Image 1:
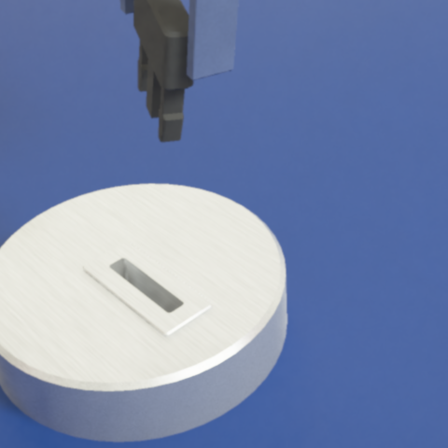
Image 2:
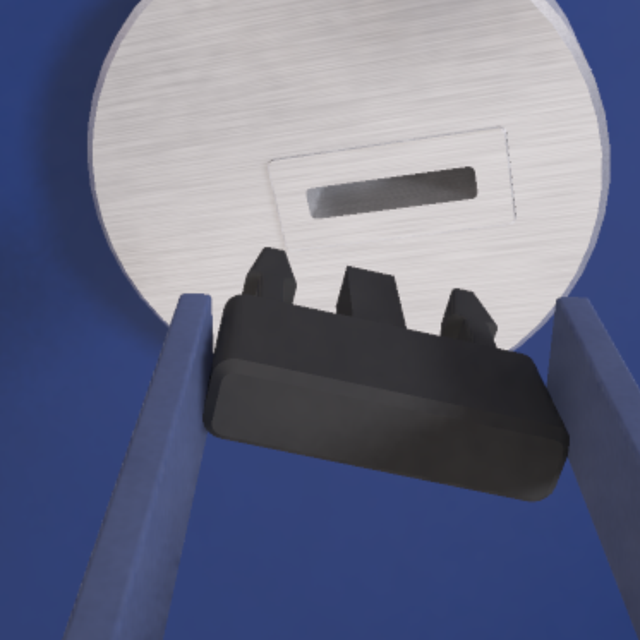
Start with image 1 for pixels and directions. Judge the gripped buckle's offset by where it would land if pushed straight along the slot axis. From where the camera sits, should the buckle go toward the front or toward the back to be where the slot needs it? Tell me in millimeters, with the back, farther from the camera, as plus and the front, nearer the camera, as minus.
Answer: -5 mm
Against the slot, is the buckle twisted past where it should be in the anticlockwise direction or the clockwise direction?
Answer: clockwise
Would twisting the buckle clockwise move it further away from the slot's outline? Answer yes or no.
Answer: Yes
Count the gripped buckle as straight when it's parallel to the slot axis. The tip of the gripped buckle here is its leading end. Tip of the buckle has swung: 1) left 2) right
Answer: 1
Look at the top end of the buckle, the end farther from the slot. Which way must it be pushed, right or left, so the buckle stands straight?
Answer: Left
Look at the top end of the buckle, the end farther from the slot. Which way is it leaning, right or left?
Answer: Right
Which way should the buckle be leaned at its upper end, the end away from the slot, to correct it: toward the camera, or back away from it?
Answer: Back away from it
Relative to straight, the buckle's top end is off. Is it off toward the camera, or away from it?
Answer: toward
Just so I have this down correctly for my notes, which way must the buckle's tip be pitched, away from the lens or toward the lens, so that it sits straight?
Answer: Toward
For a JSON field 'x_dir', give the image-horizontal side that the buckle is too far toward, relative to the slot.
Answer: right
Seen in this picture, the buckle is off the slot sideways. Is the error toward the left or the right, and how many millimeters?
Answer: Toward the right, 10 mm
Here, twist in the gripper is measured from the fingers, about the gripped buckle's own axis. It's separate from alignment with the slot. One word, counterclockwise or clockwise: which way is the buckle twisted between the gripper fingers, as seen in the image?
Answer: clockwise
